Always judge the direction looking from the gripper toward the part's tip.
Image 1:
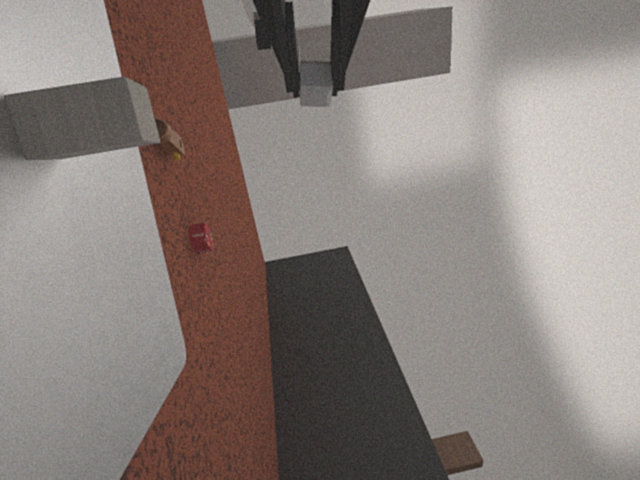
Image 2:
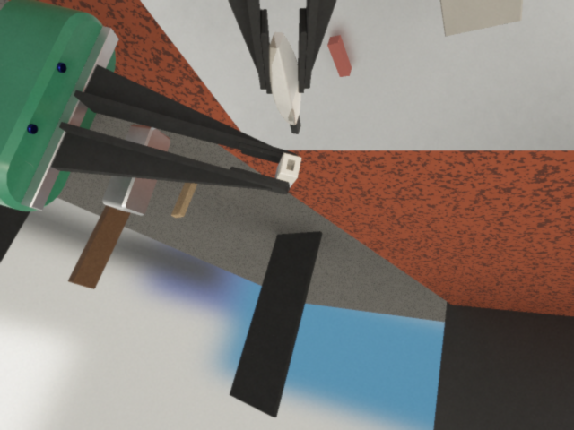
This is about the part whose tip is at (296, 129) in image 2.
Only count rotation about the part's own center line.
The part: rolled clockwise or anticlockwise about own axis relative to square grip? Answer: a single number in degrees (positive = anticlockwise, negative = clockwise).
-16.9
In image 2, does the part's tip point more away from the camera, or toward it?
Away
